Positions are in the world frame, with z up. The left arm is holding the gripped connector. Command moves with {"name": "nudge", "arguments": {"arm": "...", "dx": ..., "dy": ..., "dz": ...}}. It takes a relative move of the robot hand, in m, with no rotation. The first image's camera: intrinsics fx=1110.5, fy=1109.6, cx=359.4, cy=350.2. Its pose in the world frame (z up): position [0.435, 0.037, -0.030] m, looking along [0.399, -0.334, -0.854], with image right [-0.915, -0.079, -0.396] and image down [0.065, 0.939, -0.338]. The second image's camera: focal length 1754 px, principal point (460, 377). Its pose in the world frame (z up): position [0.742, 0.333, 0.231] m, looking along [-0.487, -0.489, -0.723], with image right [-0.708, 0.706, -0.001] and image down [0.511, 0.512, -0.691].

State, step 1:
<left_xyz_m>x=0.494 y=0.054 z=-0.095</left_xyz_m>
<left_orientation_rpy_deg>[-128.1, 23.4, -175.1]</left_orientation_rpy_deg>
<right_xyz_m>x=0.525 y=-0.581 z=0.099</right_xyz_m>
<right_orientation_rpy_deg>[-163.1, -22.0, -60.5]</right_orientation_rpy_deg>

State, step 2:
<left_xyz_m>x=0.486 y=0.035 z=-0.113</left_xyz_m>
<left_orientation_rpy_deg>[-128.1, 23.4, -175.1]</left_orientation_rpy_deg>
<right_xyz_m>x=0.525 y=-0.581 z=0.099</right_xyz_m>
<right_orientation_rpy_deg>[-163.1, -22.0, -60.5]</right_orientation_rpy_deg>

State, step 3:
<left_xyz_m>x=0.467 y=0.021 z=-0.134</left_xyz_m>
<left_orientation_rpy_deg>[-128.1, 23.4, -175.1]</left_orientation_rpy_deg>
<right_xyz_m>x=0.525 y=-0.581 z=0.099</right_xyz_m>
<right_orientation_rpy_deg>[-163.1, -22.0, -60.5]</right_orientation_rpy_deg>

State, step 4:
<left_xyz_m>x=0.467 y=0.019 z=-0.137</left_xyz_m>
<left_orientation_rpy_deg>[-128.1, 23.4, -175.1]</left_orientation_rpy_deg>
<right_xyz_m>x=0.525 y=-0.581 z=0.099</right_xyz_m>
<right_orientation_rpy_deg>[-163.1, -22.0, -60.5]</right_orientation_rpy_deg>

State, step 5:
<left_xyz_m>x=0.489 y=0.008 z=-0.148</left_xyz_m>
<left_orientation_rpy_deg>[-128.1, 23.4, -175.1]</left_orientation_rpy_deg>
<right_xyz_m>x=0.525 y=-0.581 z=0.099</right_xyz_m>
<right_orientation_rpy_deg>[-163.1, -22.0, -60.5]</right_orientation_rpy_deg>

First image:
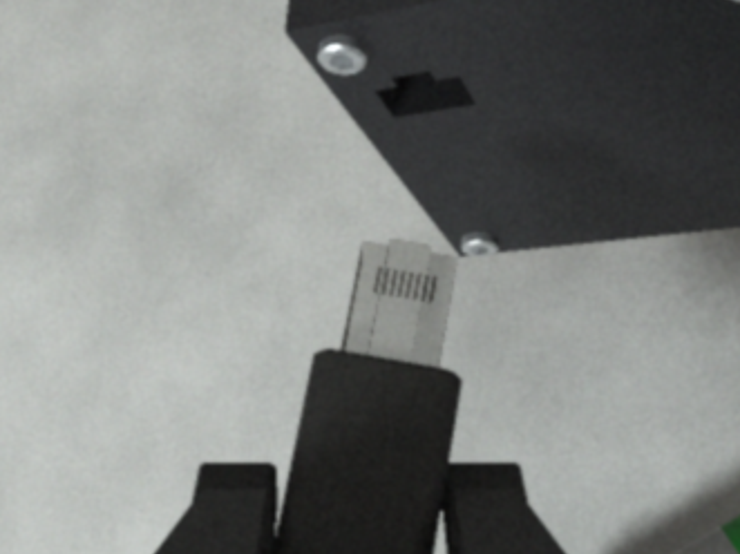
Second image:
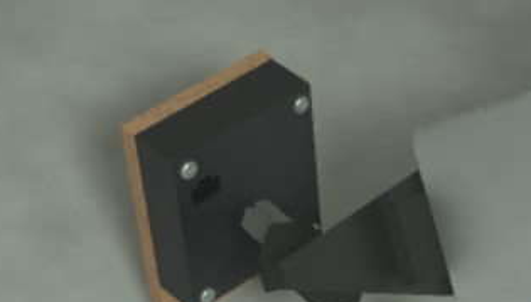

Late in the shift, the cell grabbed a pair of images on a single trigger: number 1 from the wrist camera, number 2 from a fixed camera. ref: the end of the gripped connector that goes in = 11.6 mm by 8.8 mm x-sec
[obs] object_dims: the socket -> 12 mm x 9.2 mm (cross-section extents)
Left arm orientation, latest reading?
[-128.1, 23.4, -175.1]
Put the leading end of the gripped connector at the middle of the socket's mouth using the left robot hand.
{"name": "nudge", "arguments": {"arm": "left", "dx": 0.001, "dy": -0.026, "dz": -0.004}}
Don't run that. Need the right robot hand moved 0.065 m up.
{"name": "nudge", "arguments": {"arm": "right", "dx": 0.000, "dy": 0.000, "dz": 0.065}}
